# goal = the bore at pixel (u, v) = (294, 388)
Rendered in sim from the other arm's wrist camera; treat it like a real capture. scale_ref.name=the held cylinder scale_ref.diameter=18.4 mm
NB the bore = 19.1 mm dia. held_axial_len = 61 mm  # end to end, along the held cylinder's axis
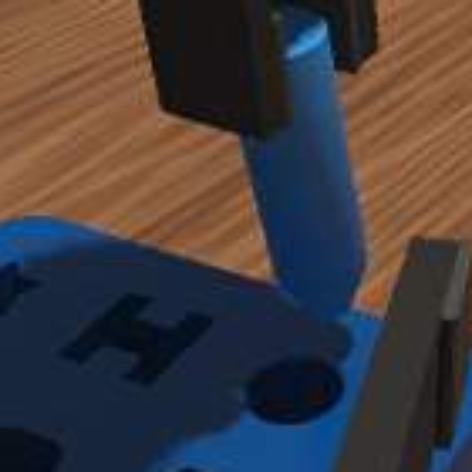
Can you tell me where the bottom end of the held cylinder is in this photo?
x=330, y=304
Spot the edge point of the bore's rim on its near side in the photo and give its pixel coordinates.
x=299, y=421
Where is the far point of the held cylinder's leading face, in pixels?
x=327, y=291
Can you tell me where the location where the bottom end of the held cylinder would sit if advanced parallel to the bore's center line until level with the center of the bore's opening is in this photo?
x=335, y=340
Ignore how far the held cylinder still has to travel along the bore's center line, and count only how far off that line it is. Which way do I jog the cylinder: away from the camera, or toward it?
toward
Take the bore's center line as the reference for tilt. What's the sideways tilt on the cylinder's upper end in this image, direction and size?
Left, 2°
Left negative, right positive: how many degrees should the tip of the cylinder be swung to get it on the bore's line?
-2°
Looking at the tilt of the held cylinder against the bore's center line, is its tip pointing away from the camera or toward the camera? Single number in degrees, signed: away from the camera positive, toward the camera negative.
0
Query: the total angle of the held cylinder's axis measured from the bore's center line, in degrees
3°
